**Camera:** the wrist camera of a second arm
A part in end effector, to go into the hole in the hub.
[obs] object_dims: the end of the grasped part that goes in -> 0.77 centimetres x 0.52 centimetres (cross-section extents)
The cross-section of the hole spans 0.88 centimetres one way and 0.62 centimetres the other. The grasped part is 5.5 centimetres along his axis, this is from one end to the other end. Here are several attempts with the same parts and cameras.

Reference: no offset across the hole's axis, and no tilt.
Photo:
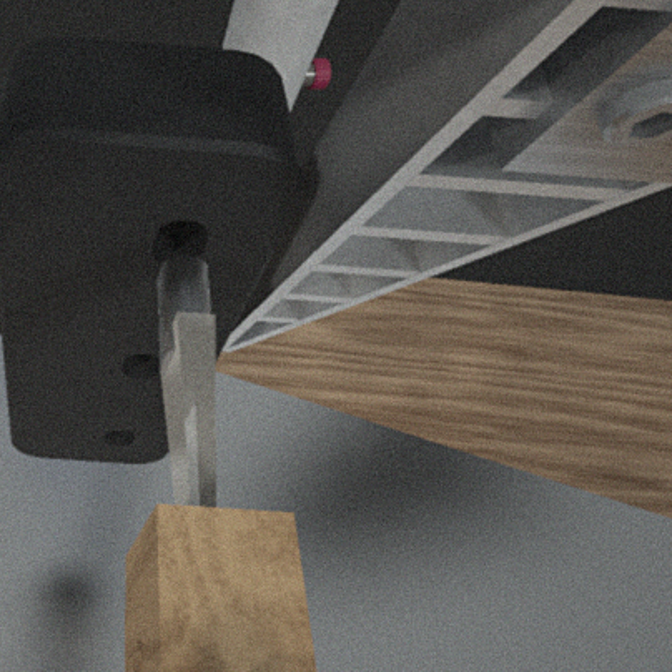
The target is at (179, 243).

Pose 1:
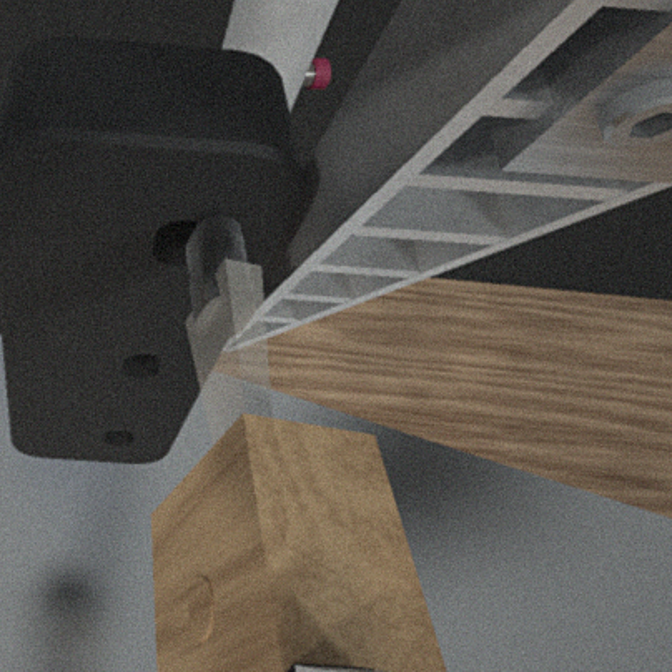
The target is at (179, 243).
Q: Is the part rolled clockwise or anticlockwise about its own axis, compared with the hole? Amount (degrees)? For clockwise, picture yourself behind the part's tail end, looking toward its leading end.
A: 10 deg clockwise

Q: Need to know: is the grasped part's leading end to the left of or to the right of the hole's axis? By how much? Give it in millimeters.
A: 3.8 mm right

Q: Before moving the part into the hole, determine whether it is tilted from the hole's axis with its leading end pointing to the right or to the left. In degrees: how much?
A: 2 deg left

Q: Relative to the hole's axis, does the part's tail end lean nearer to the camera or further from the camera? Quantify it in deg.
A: 7 deg nearer
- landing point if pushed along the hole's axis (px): (211, 230)

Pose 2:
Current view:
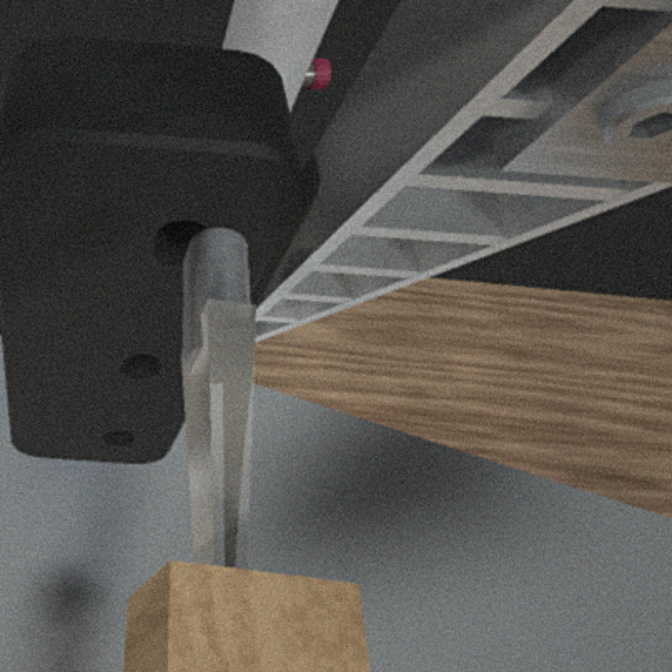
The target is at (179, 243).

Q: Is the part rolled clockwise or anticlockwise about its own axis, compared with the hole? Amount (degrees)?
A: 0 deg

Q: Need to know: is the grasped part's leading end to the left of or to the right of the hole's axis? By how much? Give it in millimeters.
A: 3.5 mm right

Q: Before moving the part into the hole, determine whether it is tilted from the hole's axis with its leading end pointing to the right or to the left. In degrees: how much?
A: 4 deg right

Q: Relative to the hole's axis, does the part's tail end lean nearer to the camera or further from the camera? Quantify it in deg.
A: 1 deg further
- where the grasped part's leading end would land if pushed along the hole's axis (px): (206, 172)

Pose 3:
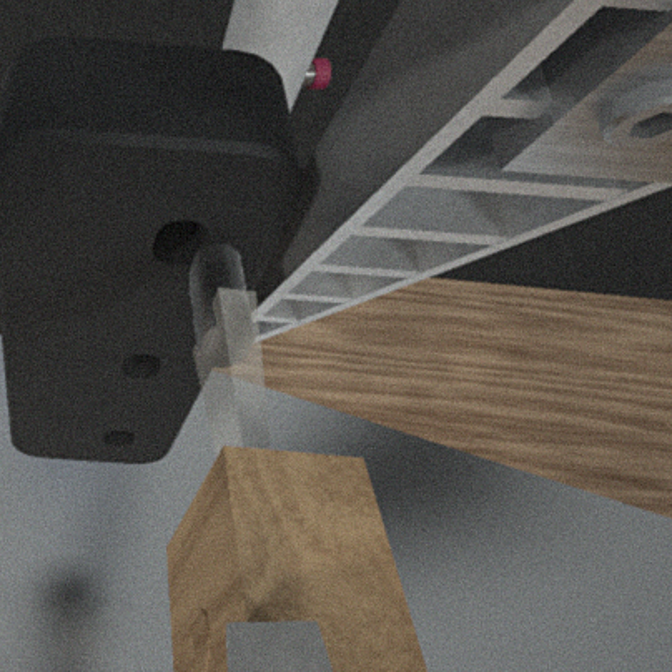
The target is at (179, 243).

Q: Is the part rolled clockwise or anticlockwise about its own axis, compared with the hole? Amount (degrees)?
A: 2 deg clockwise

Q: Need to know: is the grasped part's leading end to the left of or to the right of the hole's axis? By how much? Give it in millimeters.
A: 3.7 mm right

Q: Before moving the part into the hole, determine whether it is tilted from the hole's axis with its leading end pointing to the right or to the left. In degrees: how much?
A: 2 deg left

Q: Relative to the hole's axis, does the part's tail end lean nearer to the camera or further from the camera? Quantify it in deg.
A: 8 deg nearer
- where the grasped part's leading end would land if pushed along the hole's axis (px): (211, 245)

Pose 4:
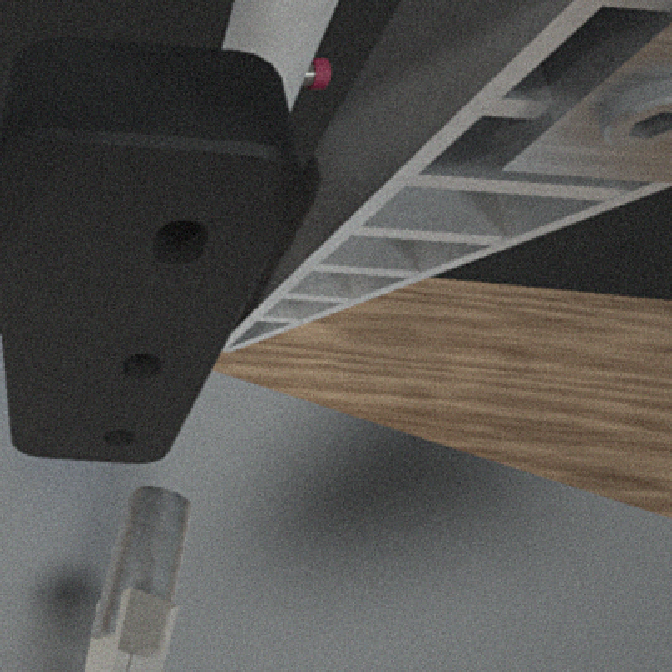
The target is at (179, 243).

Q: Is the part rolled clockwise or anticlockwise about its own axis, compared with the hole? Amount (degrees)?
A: 9 deg clockwise

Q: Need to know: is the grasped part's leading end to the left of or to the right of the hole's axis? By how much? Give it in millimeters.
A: 3.3 mm left

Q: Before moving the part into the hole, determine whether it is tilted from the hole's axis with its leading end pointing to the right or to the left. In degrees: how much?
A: 14 deg right

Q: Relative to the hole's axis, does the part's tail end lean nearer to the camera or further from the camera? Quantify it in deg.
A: 4 deg nearer
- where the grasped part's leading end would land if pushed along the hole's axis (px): (151, 236)

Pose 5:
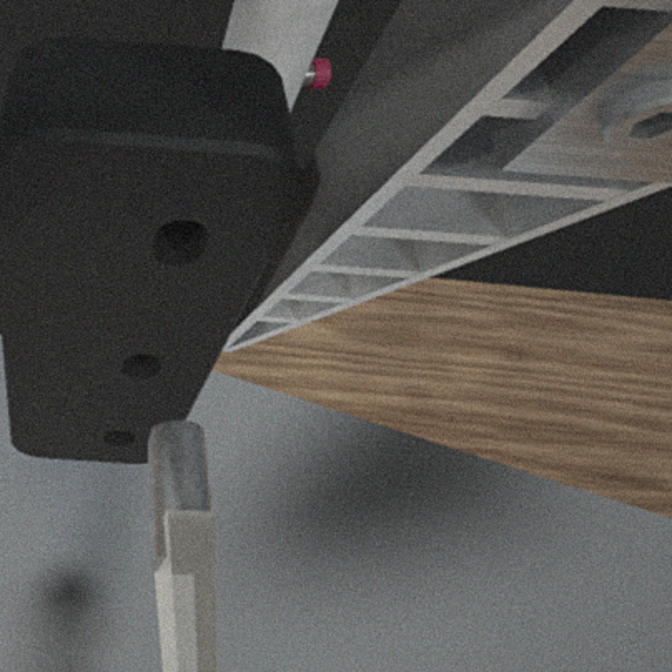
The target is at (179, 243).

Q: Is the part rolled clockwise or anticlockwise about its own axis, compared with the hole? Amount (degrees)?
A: 2 deg anticlockwise

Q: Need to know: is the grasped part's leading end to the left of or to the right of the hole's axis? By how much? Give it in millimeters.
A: 1.5 mm left

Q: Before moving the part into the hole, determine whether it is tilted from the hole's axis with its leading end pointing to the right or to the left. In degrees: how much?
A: 0 deg

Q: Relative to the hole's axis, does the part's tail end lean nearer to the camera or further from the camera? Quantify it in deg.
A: 2 deg nearer
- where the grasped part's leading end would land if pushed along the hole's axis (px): (167, 243)

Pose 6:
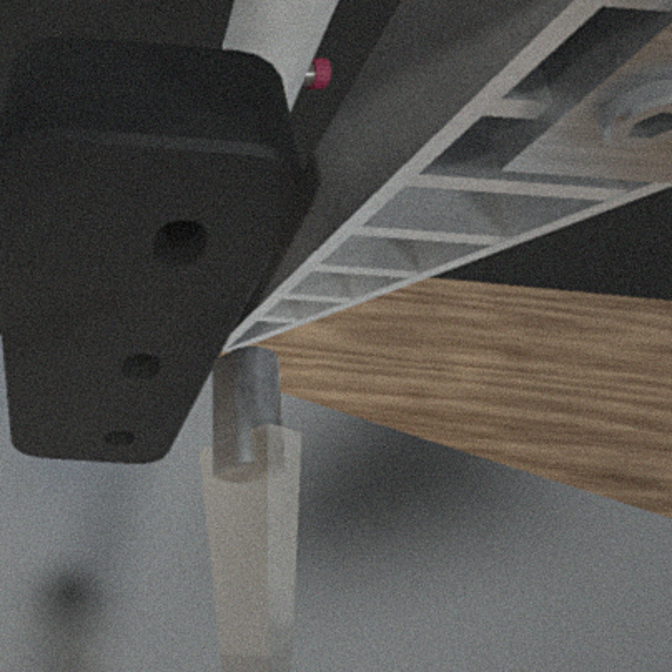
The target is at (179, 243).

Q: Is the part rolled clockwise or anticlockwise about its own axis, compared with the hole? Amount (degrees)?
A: 22 deg clockwise

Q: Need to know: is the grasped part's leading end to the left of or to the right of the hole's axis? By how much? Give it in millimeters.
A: 5.9 mm right

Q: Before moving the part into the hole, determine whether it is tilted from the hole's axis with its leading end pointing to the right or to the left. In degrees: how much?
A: 4 deg right

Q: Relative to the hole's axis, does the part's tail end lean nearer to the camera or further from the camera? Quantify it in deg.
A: 2 deg further
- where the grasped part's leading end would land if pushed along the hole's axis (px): (230, 246)
